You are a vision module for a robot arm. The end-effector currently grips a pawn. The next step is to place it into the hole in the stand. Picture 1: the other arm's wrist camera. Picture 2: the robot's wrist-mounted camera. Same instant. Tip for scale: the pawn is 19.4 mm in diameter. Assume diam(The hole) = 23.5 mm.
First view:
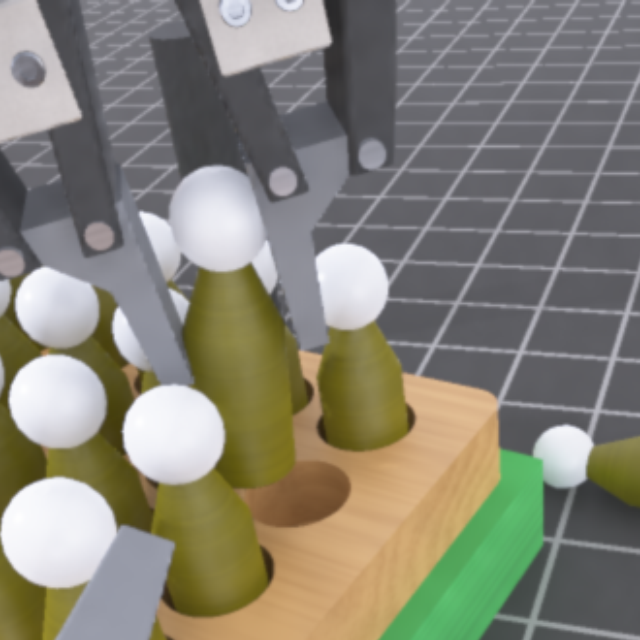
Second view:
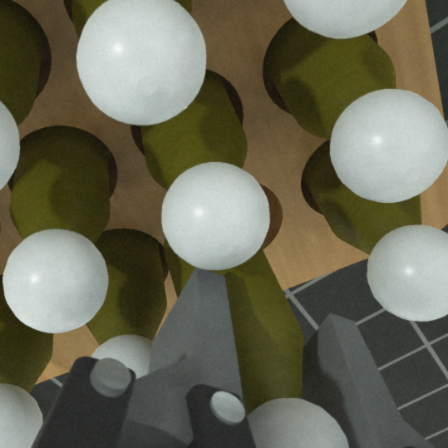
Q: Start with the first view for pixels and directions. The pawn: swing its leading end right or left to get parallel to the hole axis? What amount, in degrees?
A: Right, 5.5°
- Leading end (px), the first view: (249, 462)
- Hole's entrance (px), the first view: (297, 492)
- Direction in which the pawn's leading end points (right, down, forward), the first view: [0.02, 0.75, 0.66]
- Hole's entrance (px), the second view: (233, 222)
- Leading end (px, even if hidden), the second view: (207, 240)
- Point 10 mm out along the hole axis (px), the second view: (241, 249)
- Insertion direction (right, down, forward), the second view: [-0.11, -0.58, 0.81]
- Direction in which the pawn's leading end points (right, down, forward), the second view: [-0.19, -0.61, 0.77]
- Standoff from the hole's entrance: 10.4 mm
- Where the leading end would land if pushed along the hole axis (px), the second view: (200, 213)
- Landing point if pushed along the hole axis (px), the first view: (259, 501)
